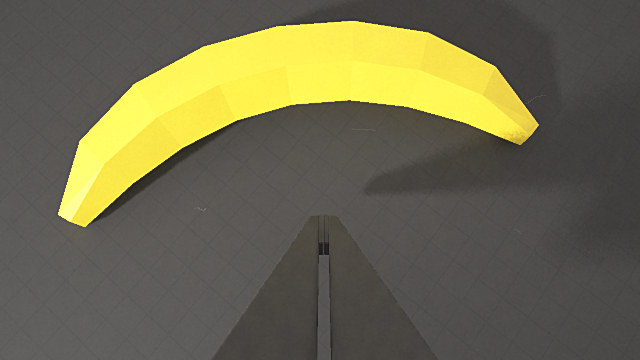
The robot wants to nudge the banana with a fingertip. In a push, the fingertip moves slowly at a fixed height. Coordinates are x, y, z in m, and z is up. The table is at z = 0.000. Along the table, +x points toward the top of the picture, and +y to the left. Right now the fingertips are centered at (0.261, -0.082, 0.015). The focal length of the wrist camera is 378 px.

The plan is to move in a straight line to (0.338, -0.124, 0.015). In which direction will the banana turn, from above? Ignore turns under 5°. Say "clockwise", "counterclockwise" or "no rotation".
counterclockwise

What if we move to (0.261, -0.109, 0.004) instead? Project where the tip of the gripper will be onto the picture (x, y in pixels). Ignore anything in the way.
(391, 224)

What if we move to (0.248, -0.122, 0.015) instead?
(437, 258)

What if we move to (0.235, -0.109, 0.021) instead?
(405, 297)

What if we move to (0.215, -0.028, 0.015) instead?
(162, 358)
